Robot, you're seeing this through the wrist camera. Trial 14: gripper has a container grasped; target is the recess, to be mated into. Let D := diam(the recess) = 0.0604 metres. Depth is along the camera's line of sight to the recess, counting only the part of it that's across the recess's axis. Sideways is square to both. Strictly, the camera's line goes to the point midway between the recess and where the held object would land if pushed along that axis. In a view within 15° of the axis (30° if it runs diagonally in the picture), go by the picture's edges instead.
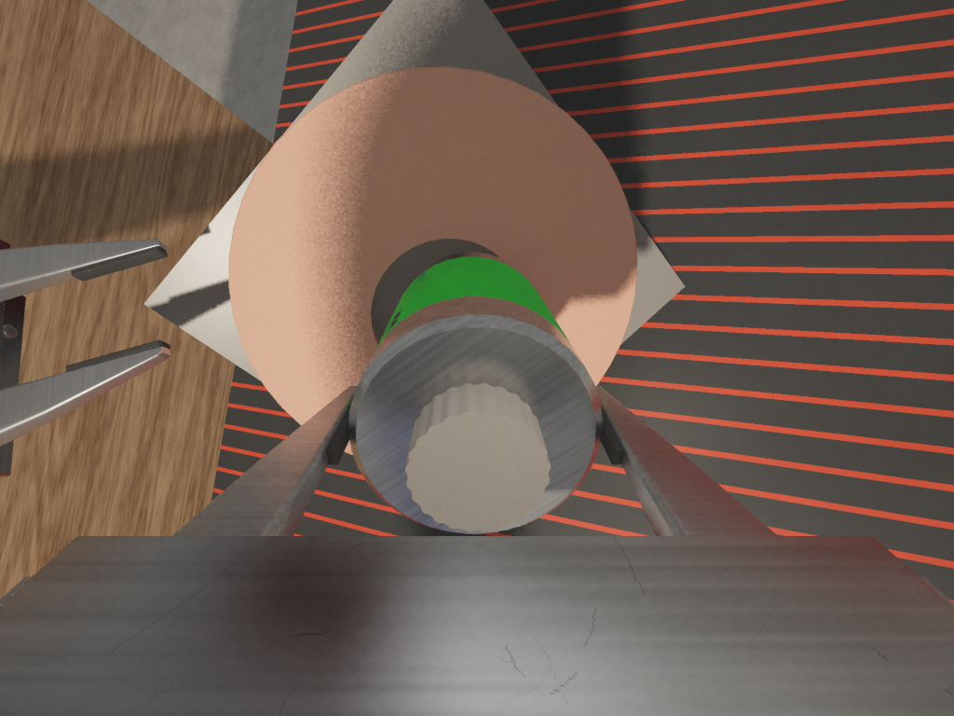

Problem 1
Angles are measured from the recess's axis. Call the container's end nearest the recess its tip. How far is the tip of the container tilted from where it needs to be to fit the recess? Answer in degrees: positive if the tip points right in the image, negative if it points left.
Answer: +7.9°

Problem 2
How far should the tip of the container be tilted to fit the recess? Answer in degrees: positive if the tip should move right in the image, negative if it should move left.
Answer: -7.9°

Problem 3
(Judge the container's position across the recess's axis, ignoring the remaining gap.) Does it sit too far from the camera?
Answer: Yes.

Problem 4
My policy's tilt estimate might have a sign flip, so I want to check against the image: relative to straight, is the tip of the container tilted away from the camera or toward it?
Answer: The tip is tilted away from the camera.

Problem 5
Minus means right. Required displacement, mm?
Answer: 6.1 mm
